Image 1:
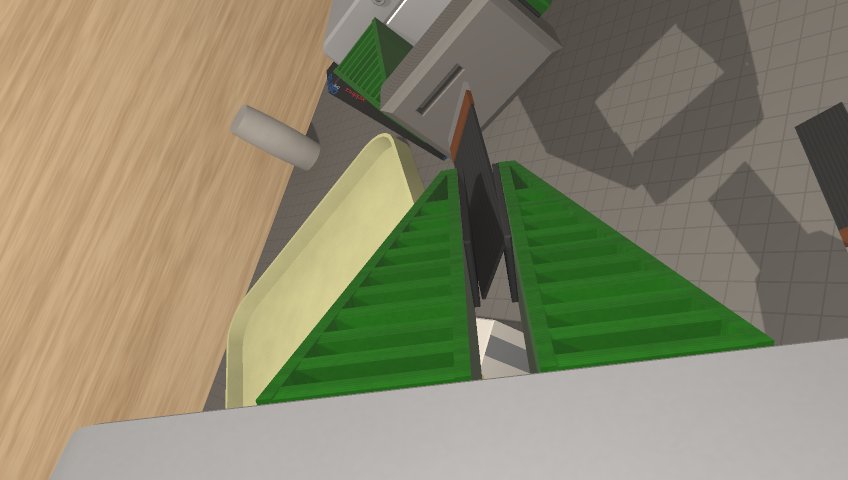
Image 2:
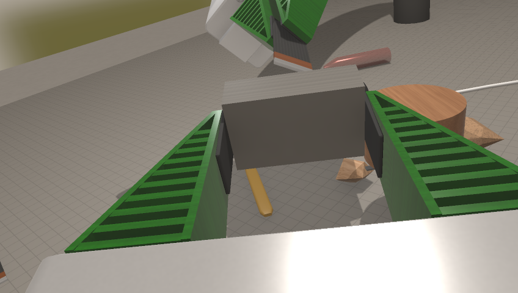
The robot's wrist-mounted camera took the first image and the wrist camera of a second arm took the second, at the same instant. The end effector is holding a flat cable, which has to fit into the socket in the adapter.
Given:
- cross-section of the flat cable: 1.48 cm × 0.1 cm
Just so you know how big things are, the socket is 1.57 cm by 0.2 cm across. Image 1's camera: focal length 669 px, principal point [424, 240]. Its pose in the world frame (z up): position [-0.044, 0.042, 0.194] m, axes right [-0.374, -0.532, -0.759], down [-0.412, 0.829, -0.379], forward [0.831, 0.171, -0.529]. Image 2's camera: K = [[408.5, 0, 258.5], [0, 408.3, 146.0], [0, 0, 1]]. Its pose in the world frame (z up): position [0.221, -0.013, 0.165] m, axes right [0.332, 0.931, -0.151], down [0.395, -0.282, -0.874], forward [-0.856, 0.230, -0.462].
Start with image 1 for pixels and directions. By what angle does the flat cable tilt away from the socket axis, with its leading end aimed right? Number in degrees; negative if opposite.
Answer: -2

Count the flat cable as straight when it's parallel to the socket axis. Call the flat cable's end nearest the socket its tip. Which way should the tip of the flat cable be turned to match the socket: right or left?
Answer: Right

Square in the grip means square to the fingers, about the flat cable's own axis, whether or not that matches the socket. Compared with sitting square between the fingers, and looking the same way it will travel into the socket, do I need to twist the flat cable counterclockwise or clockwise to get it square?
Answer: counterclockwise

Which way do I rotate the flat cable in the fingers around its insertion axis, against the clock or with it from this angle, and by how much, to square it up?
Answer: Against the clock, 21°

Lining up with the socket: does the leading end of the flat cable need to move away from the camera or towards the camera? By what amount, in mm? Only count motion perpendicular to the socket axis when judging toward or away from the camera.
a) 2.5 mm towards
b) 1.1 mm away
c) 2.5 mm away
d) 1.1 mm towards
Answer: c

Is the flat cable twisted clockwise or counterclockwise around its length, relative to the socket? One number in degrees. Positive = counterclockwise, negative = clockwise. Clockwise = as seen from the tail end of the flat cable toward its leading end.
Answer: 27

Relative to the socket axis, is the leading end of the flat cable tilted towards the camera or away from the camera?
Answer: towards
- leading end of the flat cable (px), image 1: [457, 111]
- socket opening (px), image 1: [439, 90]
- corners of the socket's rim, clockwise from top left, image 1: [457, 64], [463, 69], [422, 115], [416, 111]
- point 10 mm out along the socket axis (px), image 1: [441, 109]
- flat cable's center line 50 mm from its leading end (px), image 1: [493, 261]
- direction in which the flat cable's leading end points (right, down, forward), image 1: [-0.08, -0.65, 0.76]
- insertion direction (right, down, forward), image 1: [-0.04, -0.62, 0.78]
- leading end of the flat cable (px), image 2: [293, 69]
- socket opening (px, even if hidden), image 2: [310, 88]
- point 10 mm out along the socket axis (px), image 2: [307, 74]
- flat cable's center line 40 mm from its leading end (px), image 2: [288, 33]
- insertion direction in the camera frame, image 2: [-0.01, 0.60, -0.80]
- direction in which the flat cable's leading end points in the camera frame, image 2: [-0.02, 0.55, -0.83]
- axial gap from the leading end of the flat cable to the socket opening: 16.7 mm
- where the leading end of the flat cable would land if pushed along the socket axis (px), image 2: [297, 92]
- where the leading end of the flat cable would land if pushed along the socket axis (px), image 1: [452, 79]
